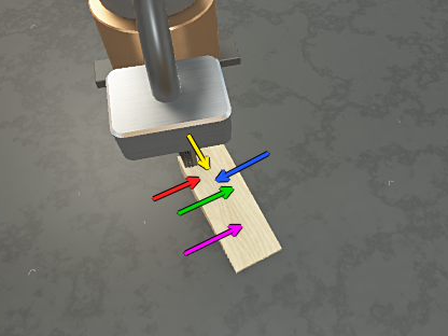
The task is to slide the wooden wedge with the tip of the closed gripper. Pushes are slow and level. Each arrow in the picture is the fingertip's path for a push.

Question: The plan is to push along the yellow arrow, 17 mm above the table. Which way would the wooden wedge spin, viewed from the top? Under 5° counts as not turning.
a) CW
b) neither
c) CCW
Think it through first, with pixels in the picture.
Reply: The push goes from (188, 136) to (207, 167).
In the picture, it goes mostly down.
The center of mass is at (220, 191). Projected to the push's height, it's at (219, 186).
The push's line passes through the center of mass.
Pushing down, through the center of mass, slides it with almost no turn.
Answer: b
